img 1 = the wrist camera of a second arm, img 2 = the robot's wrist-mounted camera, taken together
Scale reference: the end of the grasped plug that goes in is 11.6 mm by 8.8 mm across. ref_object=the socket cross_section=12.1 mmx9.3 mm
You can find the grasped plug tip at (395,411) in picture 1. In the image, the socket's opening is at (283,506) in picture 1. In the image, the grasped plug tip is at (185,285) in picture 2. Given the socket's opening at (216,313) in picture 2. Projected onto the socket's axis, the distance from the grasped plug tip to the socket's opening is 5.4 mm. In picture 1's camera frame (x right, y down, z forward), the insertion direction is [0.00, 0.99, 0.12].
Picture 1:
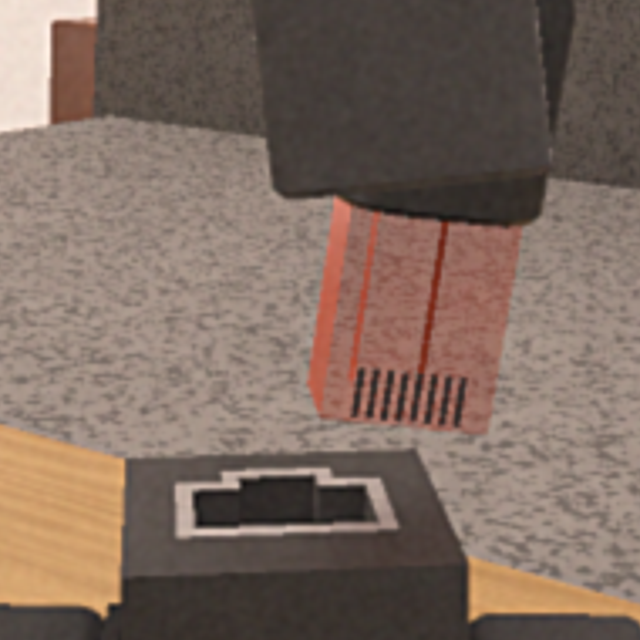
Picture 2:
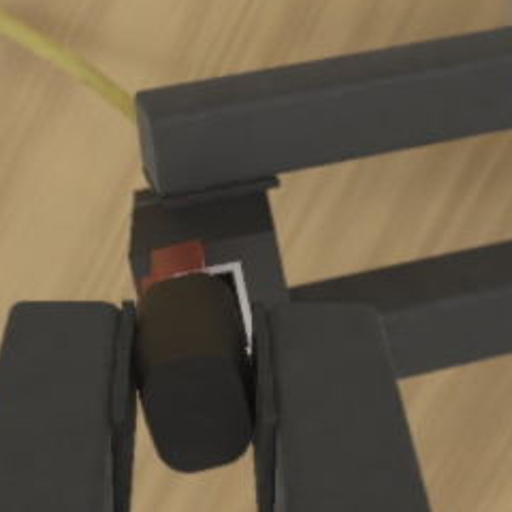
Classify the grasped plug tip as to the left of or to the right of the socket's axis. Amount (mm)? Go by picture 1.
right, 7.6 mm
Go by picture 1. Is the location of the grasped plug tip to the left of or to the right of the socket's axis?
right
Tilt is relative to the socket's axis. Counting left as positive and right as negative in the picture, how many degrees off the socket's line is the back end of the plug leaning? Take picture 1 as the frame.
-8.3°
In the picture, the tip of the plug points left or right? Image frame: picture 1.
left
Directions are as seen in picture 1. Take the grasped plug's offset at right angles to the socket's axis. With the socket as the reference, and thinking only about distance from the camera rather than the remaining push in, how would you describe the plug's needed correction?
Closer to the camera
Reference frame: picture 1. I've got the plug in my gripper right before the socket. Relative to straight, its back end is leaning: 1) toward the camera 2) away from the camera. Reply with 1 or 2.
1
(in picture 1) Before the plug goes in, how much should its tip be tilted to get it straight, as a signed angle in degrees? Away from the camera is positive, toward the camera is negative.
-2.0°
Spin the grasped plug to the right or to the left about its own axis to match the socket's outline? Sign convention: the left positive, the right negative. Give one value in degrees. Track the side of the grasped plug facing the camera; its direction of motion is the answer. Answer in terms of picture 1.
2.2
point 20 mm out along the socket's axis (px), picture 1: (282,213)
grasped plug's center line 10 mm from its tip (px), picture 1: (417,271)
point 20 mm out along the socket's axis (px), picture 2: (223,401)
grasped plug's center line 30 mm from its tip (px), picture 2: (195,391)
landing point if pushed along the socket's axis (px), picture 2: (185,265)
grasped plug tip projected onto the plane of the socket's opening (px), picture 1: (394,486)
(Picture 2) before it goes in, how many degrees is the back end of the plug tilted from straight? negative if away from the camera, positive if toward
+8.4°
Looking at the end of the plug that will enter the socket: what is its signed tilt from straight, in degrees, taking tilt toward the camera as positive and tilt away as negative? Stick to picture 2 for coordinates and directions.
-8.4°
